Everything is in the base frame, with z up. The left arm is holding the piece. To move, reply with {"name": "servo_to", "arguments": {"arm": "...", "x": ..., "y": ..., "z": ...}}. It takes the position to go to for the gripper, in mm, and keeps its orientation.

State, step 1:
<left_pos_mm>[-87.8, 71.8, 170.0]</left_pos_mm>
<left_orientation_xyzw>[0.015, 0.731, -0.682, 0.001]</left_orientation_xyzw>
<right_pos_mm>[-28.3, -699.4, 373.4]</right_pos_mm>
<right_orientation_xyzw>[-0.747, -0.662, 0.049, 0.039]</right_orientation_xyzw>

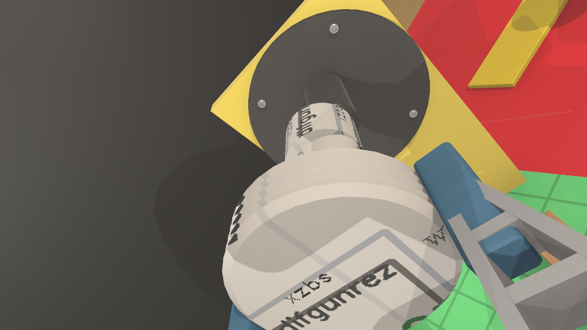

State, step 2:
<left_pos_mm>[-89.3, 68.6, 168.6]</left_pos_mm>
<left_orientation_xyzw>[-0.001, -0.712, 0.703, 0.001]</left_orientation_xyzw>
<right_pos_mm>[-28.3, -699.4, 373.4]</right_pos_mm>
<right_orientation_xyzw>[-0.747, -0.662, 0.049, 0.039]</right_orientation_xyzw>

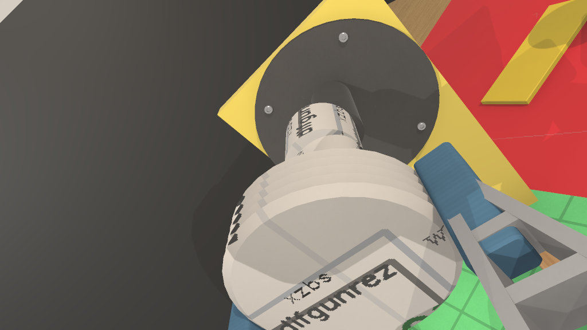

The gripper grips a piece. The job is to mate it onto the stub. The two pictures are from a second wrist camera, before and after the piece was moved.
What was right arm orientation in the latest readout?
[-0.747, -0.662, 0.049, 0.039]

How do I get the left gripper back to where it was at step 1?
{"name": "servo_to", "arguments": {"arm": "left", "x": -87.8, "y": 71.8, "z": 170.0}}
